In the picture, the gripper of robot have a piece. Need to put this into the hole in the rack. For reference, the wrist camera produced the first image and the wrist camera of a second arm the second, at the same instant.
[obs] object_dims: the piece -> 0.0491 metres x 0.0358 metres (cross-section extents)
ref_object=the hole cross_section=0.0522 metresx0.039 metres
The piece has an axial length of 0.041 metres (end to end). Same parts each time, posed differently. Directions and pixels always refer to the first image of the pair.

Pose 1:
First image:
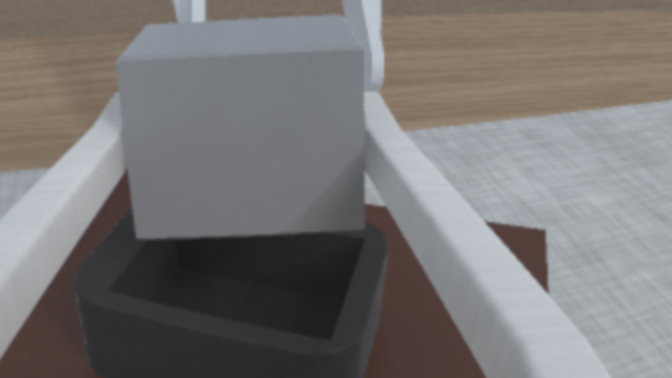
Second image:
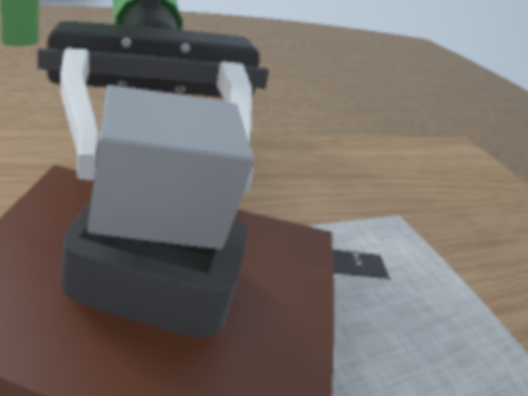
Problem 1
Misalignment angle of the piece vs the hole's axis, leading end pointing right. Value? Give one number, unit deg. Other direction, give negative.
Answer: 3
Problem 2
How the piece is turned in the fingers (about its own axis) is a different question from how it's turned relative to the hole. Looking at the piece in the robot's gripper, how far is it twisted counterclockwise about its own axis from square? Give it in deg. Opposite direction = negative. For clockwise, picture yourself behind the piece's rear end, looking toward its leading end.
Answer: 0
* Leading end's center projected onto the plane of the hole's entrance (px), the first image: (251, 249)

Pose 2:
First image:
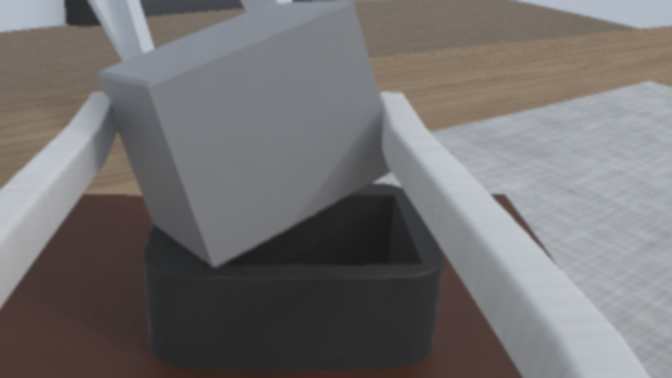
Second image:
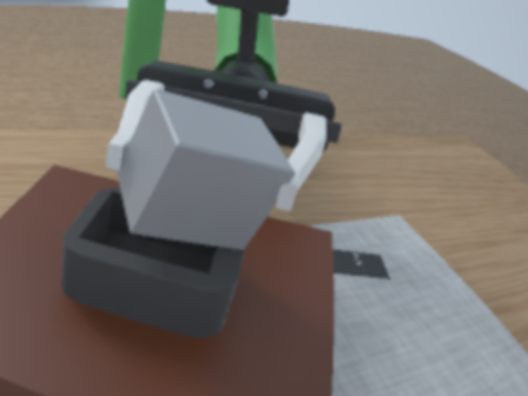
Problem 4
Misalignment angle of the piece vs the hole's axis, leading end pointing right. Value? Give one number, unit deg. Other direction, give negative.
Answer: 17
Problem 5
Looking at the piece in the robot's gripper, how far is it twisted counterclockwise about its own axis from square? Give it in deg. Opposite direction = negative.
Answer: 30
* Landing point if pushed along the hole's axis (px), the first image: (271, 233)

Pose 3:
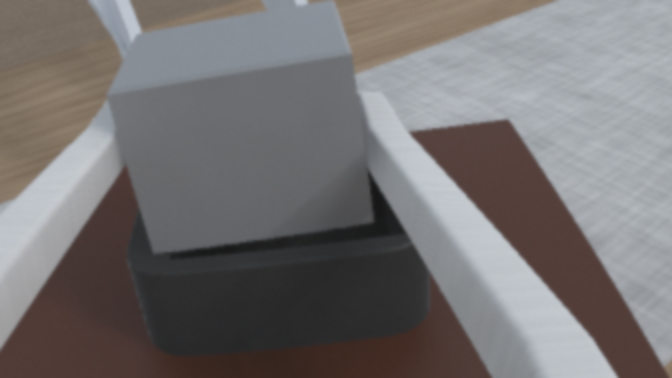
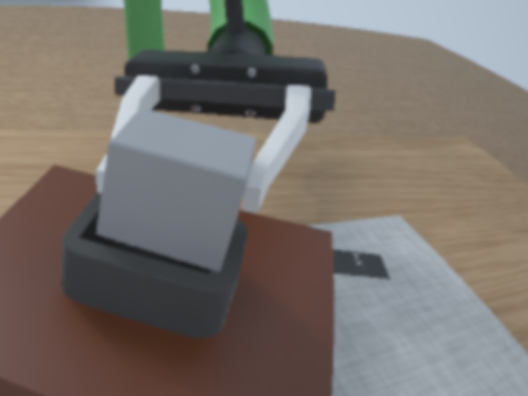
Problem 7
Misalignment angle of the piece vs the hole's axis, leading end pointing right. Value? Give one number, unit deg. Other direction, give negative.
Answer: 3
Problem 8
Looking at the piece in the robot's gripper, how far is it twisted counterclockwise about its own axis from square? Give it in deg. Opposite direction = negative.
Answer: 0
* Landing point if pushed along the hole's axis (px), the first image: (263, 203)

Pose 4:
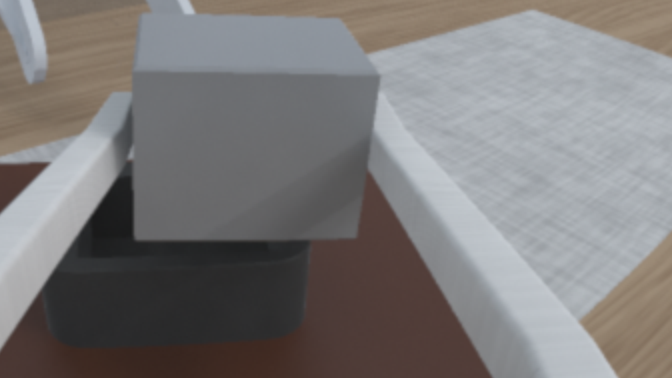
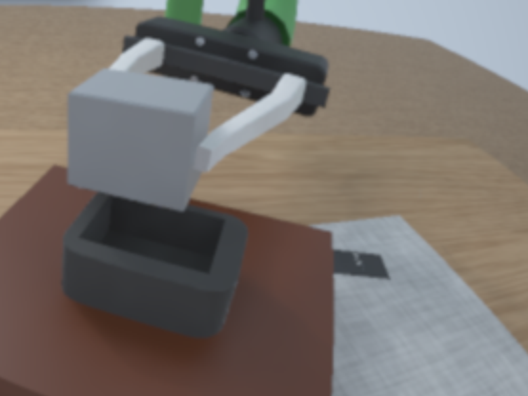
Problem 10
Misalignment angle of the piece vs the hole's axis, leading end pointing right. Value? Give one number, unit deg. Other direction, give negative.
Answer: -2
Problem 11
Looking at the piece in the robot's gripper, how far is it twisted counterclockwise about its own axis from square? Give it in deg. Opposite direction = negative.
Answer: 7
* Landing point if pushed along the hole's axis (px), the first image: (238, 241)

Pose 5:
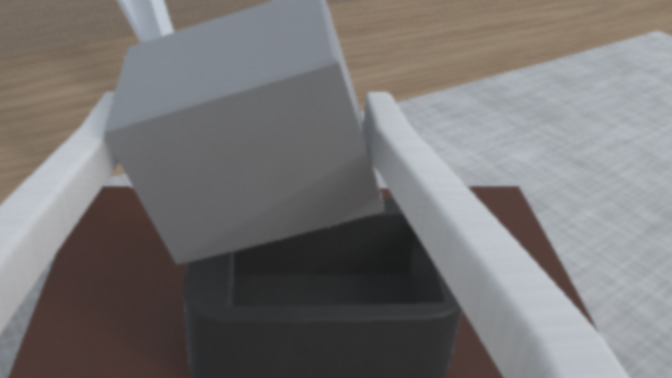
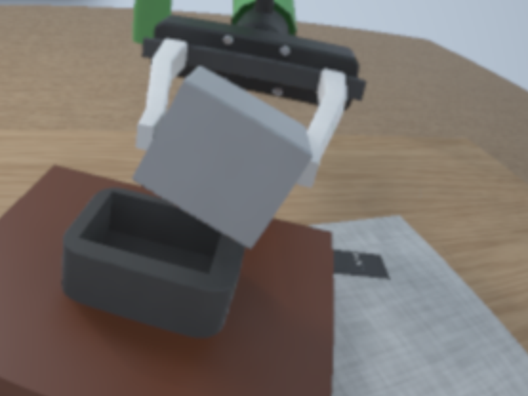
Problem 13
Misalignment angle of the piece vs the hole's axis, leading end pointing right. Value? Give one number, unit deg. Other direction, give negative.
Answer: 18
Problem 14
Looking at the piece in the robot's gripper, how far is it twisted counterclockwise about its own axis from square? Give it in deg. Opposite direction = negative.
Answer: 1
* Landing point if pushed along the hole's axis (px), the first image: (275, 256)

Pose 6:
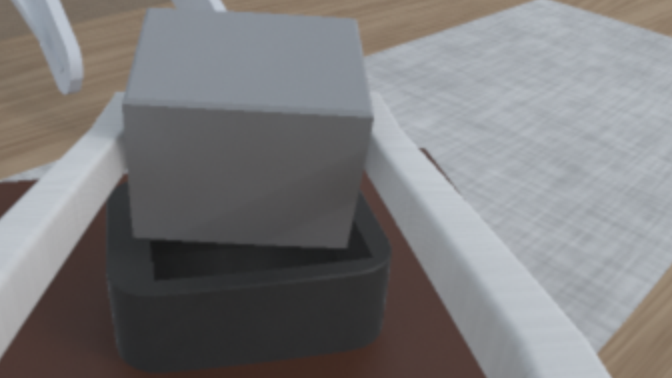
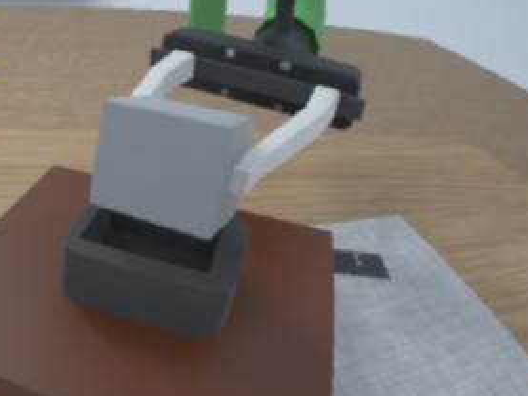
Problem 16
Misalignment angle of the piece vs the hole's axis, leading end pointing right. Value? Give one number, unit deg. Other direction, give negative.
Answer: -3
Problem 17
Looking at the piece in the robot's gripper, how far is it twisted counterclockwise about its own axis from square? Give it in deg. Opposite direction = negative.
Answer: 0
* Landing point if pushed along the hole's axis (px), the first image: (242, 224)
